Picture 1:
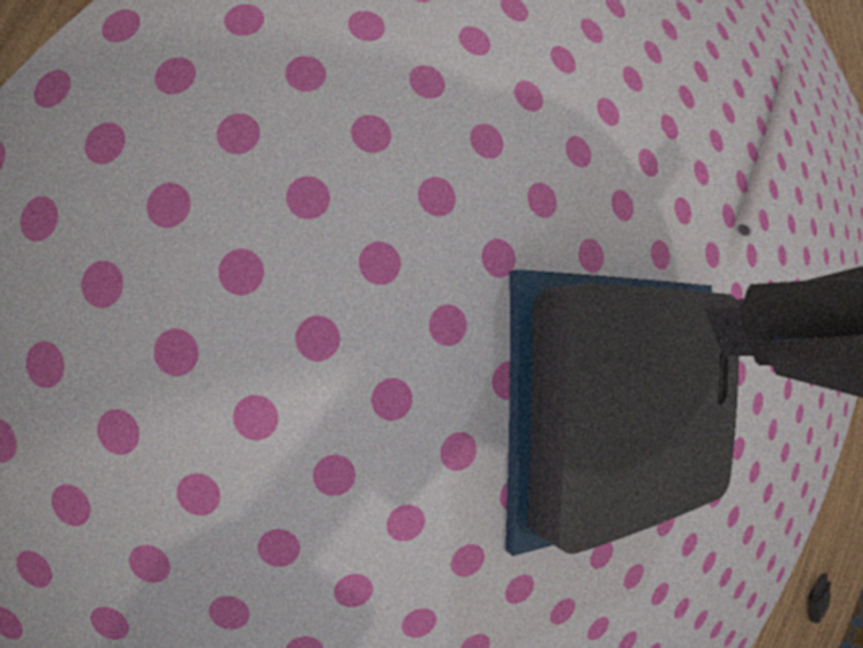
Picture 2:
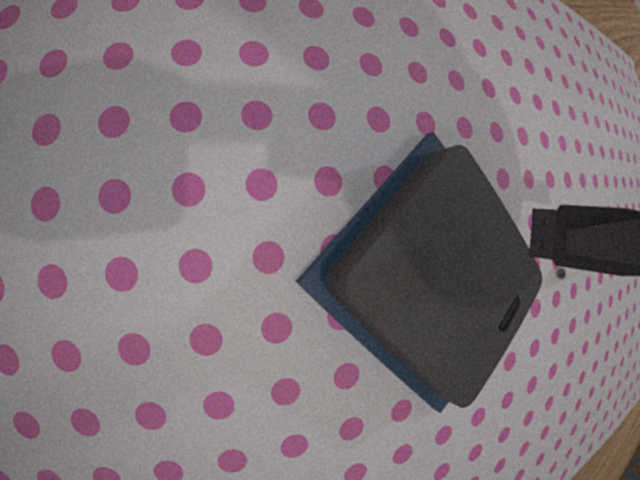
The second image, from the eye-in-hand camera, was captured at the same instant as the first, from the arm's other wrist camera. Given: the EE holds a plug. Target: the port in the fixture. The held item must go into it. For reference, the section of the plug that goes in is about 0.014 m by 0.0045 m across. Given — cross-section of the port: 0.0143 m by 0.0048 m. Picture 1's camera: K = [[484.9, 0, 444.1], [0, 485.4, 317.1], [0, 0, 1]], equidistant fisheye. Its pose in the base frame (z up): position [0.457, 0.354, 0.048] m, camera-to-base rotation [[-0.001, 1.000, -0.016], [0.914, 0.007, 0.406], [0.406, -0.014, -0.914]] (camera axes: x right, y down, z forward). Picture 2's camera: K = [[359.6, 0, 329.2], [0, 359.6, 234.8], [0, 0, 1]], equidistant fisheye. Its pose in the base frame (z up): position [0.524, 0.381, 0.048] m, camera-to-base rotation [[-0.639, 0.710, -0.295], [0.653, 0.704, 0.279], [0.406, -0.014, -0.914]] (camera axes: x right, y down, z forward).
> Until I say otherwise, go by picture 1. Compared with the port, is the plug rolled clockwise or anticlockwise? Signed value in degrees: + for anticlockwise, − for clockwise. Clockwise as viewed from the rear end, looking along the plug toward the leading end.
44
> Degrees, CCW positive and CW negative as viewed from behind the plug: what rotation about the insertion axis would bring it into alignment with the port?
-44°
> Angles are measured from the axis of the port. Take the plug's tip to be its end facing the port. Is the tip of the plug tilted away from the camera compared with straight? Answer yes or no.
no
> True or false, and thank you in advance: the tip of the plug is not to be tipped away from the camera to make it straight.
False
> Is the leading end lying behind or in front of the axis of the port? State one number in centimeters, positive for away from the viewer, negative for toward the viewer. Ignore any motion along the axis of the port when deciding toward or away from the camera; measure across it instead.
-2.54
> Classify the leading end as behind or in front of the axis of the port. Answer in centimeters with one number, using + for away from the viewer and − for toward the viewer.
-2.54
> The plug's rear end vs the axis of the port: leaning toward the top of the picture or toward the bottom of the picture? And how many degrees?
1° up
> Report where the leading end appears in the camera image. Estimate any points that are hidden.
(716, 325)
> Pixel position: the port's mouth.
(723, 378)
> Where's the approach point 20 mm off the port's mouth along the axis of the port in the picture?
(787, 383)
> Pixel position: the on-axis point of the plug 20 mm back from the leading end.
(802, 324)
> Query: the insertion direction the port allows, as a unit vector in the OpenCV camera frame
[-0.41, 0.01, 0.91]
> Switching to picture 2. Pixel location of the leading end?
(533, 232)
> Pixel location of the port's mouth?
(510, 314)
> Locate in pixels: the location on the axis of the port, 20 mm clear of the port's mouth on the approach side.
(559, 323)
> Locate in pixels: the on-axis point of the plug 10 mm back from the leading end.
(563, 235)
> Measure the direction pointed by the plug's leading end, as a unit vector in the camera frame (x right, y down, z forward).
[-0.50, -0.09, 0.86]
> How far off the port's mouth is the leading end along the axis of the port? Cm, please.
1.37 cm
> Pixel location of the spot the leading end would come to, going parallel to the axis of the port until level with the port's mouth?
(499, 233)
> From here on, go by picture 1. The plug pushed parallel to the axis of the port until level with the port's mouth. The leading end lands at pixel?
(669, 325)
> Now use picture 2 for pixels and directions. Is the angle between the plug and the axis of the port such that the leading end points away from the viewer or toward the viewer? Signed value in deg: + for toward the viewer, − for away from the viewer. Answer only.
7
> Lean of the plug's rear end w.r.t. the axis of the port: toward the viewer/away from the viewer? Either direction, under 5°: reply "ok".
away
